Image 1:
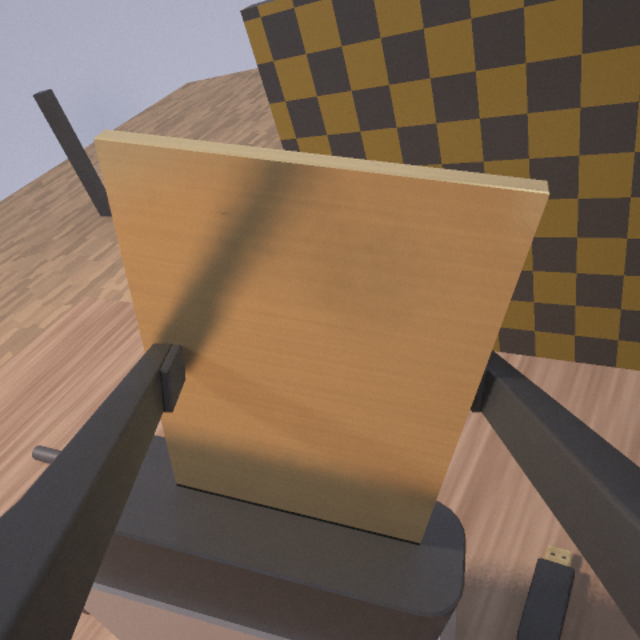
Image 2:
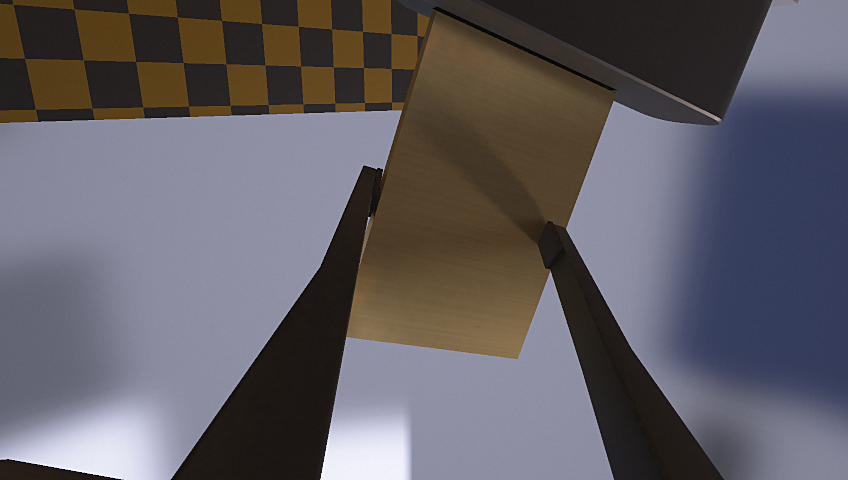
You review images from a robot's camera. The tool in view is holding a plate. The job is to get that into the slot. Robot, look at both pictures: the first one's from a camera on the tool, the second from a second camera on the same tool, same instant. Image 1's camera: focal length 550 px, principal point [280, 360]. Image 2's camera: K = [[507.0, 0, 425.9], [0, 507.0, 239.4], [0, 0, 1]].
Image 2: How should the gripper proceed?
It's lined up and straight, so slide it straight in.

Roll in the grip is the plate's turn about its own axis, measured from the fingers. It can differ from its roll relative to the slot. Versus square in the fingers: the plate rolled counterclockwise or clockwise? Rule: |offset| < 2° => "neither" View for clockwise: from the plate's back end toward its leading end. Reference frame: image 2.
clockwise
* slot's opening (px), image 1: [294, 508]
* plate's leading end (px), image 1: [294, 506]
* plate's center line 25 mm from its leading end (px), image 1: [296, 449]
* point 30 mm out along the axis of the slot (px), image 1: [296, 438]
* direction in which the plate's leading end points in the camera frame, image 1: [0.00, 0.71, 0.70]
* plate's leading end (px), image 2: [532, 55]
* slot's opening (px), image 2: [532, 52]
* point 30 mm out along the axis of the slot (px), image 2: [499, 151]
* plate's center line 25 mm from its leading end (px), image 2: [504, 138]
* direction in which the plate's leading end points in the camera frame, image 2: [0.30, -0.94, -0.17]
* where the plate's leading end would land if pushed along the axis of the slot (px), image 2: [532, 52]
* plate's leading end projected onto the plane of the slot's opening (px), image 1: [294, 508]
